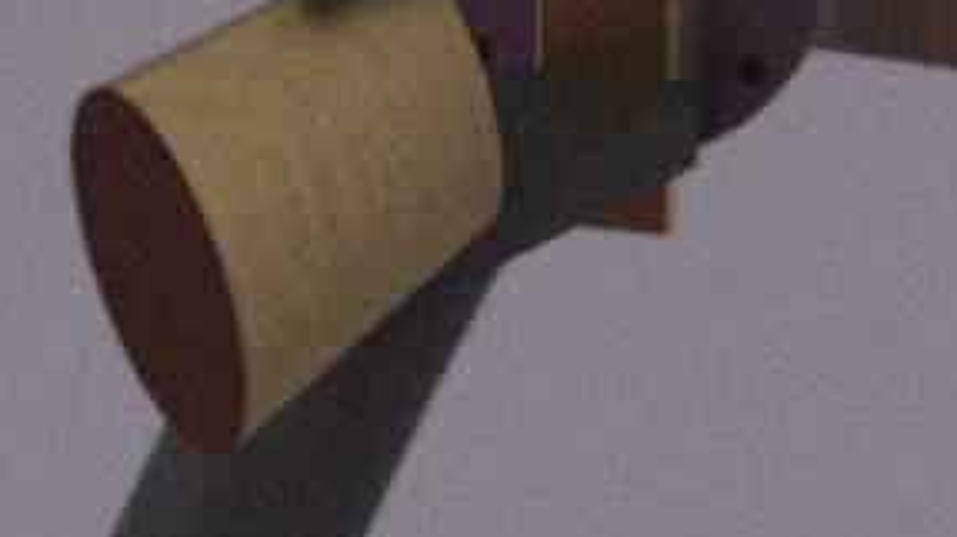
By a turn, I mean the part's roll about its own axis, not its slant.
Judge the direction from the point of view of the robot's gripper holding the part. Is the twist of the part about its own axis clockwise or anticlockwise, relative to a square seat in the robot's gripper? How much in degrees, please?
19 degrees clockwise

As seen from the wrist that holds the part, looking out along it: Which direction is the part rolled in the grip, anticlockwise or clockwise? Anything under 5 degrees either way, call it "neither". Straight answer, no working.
Clockwise

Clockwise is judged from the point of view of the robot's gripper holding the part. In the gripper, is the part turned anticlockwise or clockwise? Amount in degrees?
19 degrees clockwise

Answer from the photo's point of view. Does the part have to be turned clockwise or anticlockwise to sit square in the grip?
Clockwise
